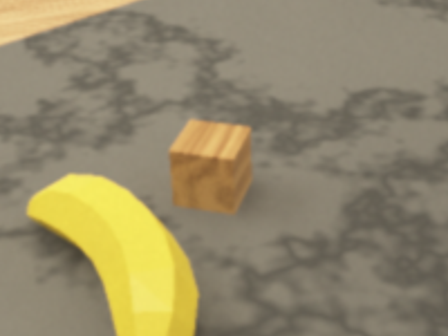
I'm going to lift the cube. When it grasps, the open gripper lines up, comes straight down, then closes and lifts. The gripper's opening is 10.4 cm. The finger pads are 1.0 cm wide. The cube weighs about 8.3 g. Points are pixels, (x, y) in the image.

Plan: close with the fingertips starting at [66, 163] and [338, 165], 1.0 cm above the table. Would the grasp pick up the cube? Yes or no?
Yes
